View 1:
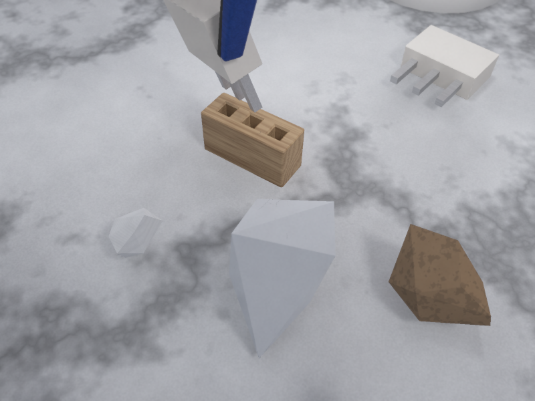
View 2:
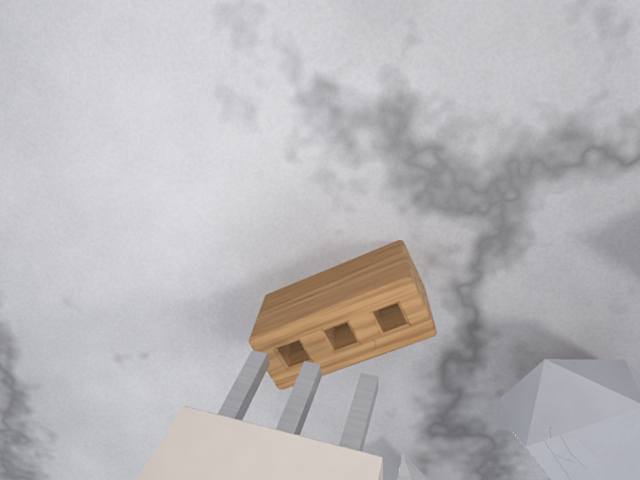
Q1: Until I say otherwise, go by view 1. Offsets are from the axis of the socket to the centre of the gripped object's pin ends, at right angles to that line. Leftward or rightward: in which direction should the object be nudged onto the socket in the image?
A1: Rightward
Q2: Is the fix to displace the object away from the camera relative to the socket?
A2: No
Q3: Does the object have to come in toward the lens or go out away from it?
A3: in
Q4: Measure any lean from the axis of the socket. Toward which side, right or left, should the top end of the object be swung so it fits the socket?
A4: right
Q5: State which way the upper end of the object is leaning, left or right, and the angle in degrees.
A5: Left, 20 degrees
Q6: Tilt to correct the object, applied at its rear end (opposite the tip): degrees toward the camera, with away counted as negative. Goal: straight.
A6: 5°
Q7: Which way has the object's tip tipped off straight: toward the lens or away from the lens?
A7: Toward the lens, by 5°.
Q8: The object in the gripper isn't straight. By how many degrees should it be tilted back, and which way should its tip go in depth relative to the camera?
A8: 5°, tip away from the camera
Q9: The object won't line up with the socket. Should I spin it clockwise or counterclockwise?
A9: Spin it 24° counterclockwise.
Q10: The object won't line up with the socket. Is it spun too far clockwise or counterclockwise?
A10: It's spun 24° too far clockwise.
